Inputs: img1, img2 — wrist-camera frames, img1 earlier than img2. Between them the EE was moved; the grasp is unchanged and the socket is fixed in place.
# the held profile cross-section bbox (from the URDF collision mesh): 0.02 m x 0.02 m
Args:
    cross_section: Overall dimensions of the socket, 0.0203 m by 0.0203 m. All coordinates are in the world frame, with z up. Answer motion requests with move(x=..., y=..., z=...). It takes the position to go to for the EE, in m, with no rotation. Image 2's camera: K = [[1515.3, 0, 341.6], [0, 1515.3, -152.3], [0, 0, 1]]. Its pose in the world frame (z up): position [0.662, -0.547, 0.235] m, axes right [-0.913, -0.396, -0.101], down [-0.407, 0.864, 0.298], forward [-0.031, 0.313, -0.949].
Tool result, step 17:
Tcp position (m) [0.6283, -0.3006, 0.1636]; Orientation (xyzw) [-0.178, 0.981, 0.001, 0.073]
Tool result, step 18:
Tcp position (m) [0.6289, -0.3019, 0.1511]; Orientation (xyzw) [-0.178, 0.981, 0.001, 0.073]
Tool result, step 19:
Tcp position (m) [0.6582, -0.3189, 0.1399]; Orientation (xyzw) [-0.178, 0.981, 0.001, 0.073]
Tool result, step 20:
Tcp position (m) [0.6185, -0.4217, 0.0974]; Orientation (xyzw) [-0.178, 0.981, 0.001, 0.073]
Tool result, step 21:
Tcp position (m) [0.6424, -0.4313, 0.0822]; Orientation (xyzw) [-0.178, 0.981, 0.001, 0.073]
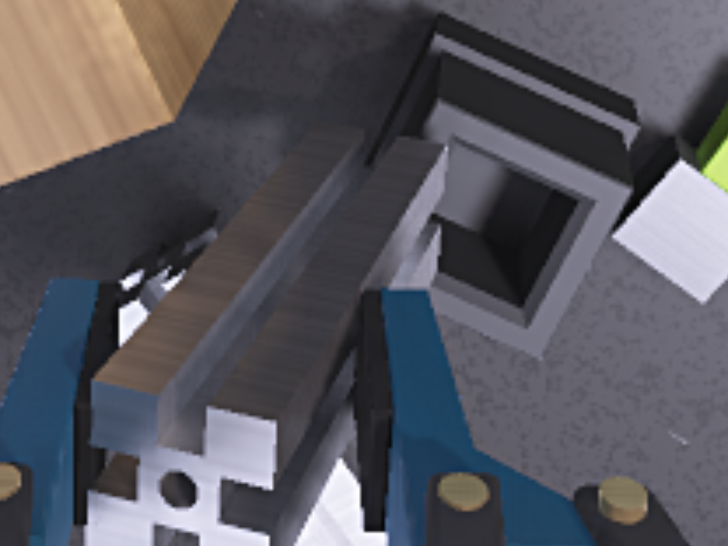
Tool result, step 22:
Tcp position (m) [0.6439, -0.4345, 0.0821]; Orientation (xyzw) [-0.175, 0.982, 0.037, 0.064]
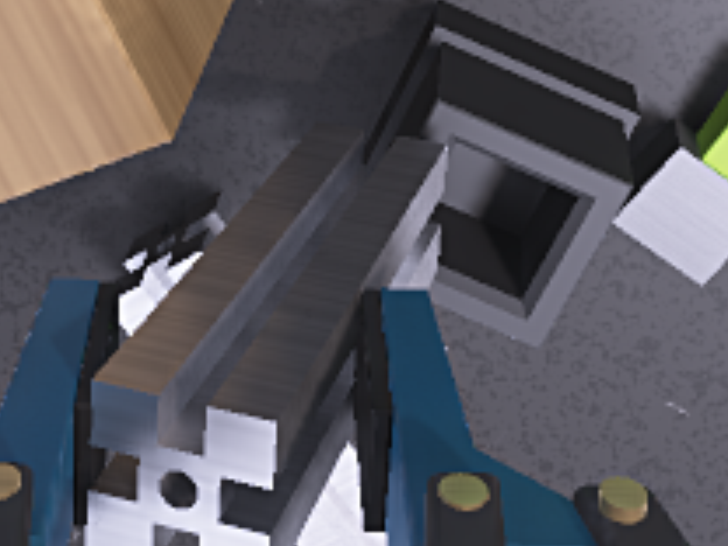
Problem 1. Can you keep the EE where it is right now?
move(x=0.6439, y=-0.4345, z=0.0821)
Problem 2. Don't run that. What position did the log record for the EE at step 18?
[0.6289, -0.3019, 0.1511]
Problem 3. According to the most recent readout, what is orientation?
[-0.175, 0.982, 0.037, 0.064]
